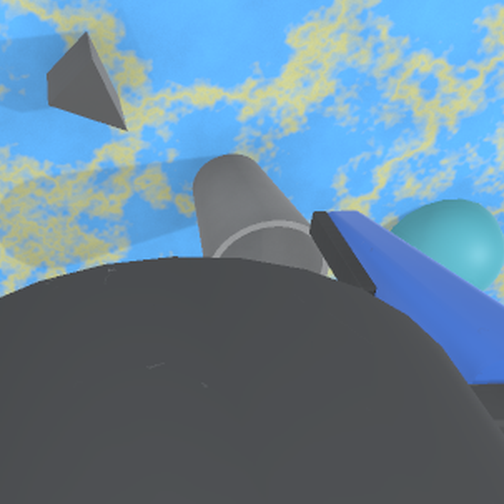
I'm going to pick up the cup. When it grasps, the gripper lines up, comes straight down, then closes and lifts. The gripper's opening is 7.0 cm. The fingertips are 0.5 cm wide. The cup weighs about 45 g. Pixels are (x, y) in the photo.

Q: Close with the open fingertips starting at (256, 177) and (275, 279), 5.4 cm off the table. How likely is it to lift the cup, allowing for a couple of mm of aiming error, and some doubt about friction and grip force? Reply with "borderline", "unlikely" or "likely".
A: likely
